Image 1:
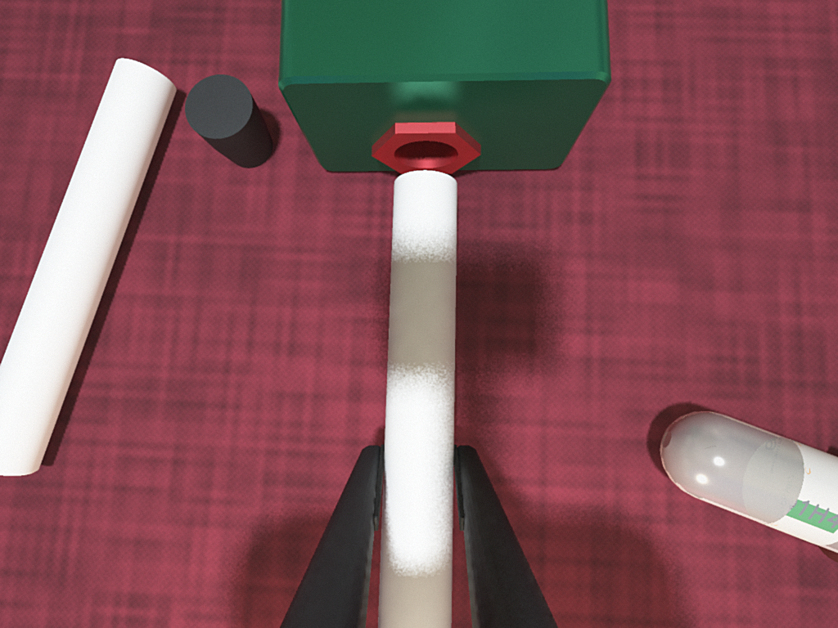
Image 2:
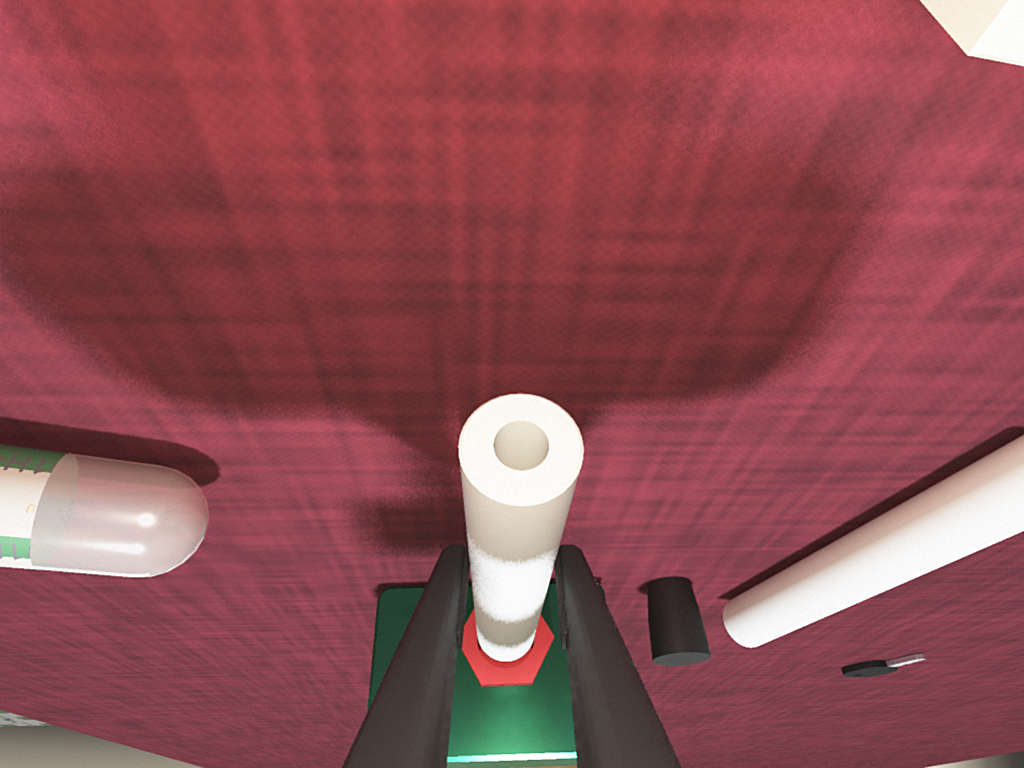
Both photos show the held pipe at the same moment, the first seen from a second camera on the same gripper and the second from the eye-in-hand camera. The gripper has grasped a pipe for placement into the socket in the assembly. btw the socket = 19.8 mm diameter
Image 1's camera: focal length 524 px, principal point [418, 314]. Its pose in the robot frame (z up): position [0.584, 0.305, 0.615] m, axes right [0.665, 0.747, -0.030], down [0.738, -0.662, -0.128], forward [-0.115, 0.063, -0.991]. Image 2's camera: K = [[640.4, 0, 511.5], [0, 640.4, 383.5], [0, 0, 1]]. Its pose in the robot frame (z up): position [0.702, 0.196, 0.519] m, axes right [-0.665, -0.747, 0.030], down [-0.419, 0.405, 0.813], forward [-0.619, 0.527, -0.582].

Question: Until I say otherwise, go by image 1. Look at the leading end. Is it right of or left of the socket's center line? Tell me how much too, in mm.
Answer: left, 0.1 mm
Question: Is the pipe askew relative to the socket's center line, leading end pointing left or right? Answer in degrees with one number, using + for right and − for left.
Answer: 1
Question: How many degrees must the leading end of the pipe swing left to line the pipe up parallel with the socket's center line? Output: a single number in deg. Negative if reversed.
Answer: 1
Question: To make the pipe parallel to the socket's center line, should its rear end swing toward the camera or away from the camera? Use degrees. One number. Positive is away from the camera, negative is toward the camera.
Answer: 3
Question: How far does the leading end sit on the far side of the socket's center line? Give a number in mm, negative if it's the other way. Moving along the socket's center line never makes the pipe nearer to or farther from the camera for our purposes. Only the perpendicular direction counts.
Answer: 0.1
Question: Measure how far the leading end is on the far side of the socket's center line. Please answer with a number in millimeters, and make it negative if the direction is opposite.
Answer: 0.1
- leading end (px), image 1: [425, 184]
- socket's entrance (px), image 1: [426, 155]
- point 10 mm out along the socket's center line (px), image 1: [426, 186]
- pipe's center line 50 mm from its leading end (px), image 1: [421, 347]
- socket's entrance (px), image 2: [505, 637]
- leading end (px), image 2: [505, 630]
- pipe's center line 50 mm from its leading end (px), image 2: [509, 590]
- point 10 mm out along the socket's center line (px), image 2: [505, 629]
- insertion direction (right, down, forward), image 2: [0.00, 0.58, 0.81]
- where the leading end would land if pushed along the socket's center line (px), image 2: [506, 637]
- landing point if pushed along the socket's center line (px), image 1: [425, 155]
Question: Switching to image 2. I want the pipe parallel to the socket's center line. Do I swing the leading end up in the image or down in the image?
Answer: down
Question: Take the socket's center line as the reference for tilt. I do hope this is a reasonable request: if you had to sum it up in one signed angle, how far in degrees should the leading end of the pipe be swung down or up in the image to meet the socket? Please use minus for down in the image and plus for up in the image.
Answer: -3°
